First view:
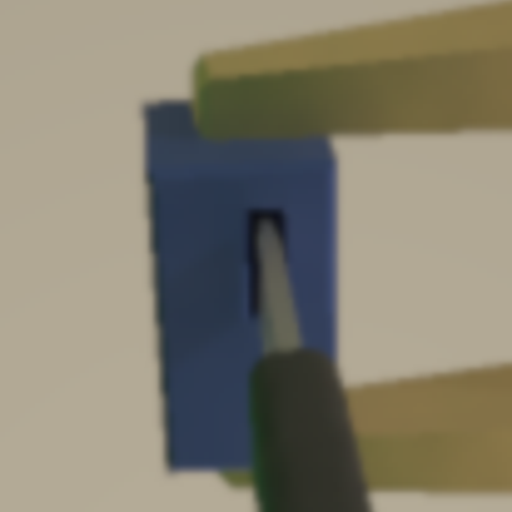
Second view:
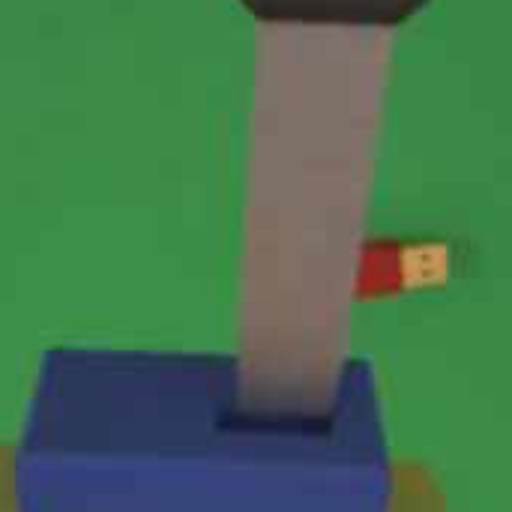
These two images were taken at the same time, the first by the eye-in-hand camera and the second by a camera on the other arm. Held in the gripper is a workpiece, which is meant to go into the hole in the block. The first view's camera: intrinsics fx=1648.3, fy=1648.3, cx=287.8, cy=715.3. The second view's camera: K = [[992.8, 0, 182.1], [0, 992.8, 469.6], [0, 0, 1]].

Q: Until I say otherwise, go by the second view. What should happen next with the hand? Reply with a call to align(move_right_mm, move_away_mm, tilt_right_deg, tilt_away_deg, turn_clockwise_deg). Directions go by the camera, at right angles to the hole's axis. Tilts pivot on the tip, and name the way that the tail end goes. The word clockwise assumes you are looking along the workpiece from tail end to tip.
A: align(-0.6, -0.2, 0, 0, 0)
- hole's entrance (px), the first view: [266, 264]
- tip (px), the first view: [266, 264]
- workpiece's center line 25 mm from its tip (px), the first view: [283, 358]
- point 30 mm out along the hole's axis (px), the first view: [287, 380]
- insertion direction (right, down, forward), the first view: [-0.08, -0.60, 0.80]
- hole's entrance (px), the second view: [277, 419]
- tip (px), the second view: [283, 409]
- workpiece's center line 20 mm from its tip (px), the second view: [303, 229]
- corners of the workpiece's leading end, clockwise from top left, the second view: [237, 403], [329, 407], [330, 414], [237, 410]
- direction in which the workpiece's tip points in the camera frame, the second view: [-0.02, 0.77, 0.64]
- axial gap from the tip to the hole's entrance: 1 mm
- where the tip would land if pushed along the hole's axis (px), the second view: [282, 419]
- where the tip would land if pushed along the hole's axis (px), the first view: [265, 259]
